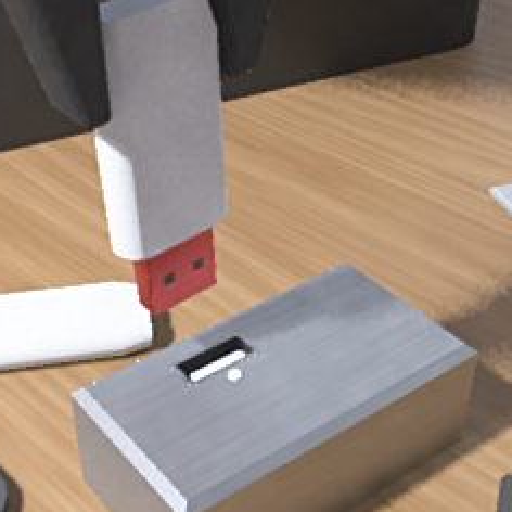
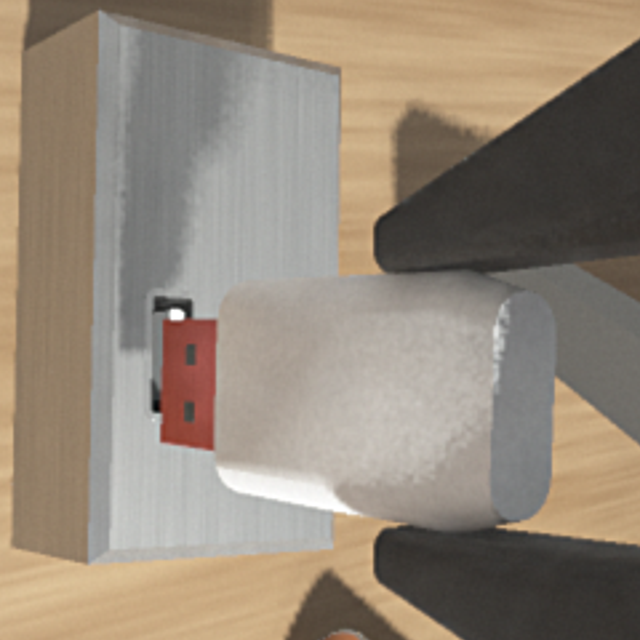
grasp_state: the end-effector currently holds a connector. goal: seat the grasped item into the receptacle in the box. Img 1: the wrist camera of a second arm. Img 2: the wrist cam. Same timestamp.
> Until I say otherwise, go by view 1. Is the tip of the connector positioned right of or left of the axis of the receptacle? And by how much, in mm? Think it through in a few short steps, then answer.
Tip at (177, 294), receptacle at (215, 358)
Gap along the axis ≈ 11.2 mm
Pushed straight in, it lands at (180, 349)
Its miss has a component of 34.0 px left
Scale that way ≈ 6.25 px/mm
Offset = 34.0 / 6.25 = 5.4 mm
So: Left, 5.4 mm
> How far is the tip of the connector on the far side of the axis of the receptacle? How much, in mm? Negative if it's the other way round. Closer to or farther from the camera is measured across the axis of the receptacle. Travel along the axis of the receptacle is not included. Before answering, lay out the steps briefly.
View 1: tip at (177, 294), receptacle at (215, 358)
View 2: tip at (181, 381), receptacle at (172, 355)
Let g be the gap along the axis, d the offset away from view 1's camera, and s the offset to the right in view 1
s ≈ -5.4 mm
In view 1 it looks 10.0 mm out along the axis: 0.75 g + 0.66 d + 0.02 s = 10.0
In view 2 it looks 0.7 mm out along the axis: 0.48 g - 0.67 d + 0.56 s = 0.7
Solving: g = 11.3 mm, d = 2.5 mm
So: +2.5
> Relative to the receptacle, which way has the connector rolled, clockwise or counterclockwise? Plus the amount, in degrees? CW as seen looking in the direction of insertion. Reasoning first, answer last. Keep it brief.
Across its tip, its midline runs from (145, 310) to (208, 277)
Matched to the receptacle, that would run from (145, 310) to (209, 278)
So it's rolled about 1° counterclockwise
So: Counterclockwise, 1 degree
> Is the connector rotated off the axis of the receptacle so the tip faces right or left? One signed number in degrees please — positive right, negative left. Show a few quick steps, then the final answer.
Tip at (177, 294)
30 mm back along its center line: (159, 121)
If it were straight, that would be at (169, 117)
The difference has a component of 9.6 px left
At about 7.46 px/mm, that's 9.6 / 7.46 = 1.3 mm
Its tail end leans asin(1.3 / 30) = 2° that way, so its tip points right
So: +2
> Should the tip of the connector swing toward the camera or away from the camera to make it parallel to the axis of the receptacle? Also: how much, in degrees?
Toward, 2 degrees
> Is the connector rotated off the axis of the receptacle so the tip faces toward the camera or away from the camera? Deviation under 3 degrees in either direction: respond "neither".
neither
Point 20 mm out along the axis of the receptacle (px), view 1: (212, 255)
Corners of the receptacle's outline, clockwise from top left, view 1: (174, 365), (236, 335), (255, 350), (192, 382)
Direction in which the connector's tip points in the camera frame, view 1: [0.08, 0.76, 0.65]
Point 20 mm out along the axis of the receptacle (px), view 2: (276, 348)
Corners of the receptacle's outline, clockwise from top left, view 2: (152, 295), (193, 298), (191, 413), (150, 412)
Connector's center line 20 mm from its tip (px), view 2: (298, 390)
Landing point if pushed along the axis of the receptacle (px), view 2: (127, 383)
